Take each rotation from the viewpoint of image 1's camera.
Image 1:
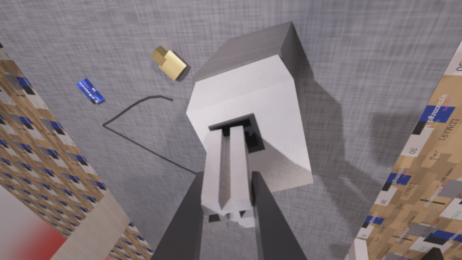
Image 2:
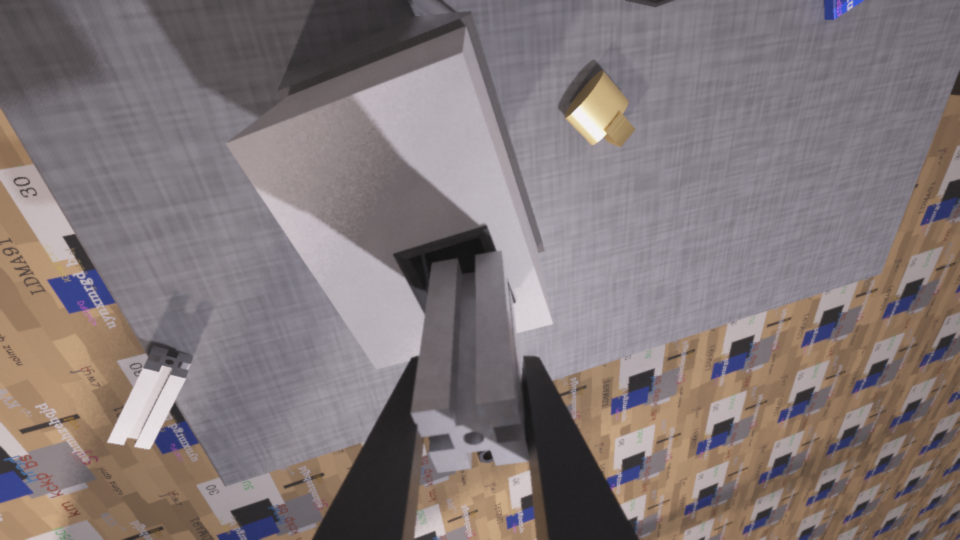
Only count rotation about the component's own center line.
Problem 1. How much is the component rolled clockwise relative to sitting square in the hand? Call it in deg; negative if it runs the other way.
-12
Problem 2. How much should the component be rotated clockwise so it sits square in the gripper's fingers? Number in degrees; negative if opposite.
12
